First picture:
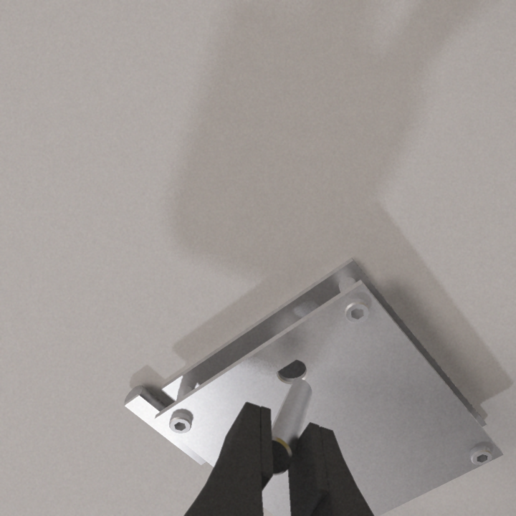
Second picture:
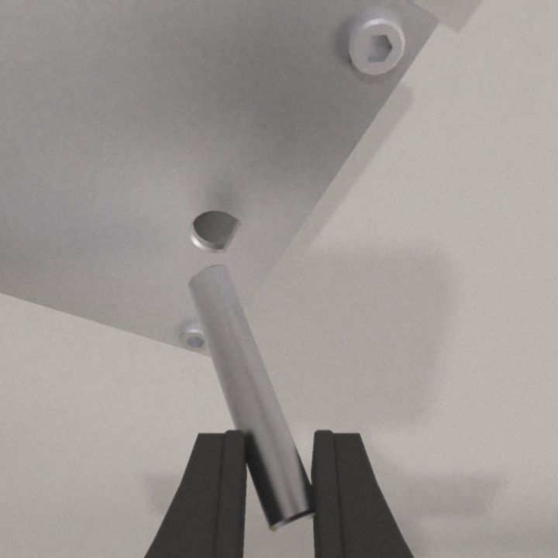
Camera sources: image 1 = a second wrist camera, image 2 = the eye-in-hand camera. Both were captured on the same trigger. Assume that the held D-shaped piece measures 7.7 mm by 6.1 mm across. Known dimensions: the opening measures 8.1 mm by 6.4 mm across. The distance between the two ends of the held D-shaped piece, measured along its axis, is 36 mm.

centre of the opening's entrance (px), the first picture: [292, 372]
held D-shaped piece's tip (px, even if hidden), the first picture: [297, 391]
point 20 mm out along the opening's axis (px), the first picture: [298, 427]
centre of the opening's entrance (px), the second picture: [216, 232]
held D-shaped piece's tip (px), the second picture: [211, 278]
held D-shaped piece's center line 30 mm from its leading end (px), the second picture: [283, 473]
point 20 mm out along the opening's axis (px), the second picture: [202, 326]
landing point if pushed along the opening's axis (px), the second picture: [217, 239]
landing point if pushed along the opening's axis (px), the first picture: [294, 368]
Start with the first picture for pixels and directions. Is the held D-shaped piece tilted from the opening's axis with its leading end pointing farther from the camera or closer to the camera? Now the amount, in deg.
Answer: farther, 24 deg
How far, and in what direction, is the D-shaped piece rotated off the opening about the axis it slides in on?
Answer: 27 degrees counterclockwise
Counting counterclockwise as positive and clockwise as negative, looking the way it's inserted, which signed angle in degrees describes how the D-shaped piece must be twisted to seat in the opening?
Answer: -27°
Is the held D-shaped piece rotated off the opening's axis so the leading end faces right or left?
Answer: right
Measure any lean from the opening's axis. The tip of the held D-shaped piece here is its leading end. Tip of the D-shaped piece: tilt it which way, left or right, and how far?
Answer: 10° to the left
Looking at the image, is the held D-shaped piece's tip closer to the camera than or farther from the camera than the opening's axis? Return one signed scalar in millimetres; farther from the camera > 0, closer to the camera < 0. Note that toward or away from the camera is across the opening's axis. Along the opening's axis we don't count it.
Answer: -1.2
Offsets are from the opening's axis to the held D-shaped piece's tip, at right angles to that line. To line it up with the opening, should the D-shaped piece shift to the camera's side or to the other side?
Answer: the other side
